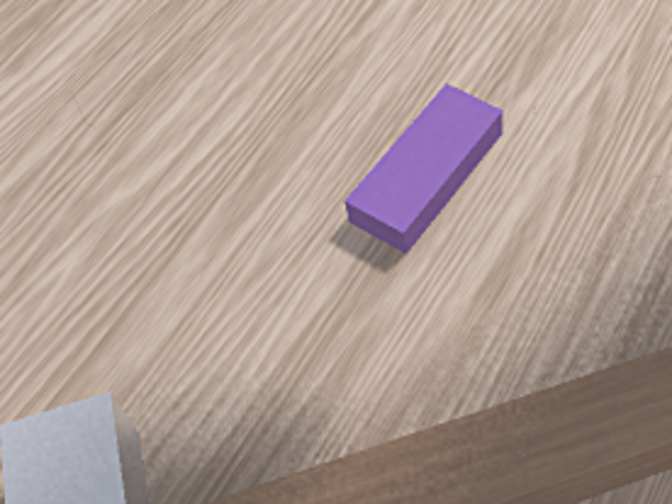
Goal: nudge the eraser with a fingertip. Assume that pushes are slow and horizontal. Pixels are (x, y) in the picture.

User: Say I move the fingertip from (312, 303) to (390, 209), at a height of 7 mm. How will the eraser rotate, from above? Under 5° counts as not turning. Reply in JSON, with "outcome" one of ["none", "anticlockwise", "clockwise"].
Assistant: {"outcome": "none"}

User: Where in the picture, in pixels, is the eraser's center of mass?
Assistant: (427, 165)

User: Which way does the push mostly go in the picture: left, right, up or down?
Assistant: up
